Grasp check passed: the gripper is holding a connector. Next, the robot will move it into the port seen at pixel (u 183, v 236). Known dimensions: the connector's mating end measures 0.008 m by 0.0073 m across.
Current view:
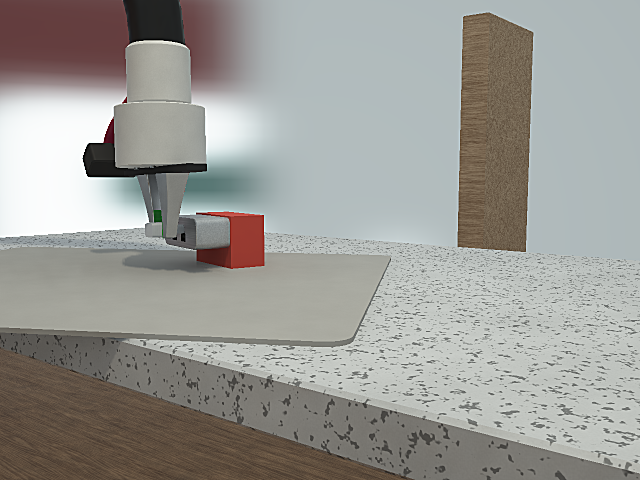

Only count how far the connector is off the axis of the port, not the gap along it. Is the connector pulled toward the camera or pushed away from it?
pulled

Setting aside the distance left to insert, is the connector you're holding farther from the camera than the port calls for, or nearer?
Nearer

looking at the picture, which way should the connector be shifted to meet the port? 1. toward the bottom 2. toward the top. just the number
1

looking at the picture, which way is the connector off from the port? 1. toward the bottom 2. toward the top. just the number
2
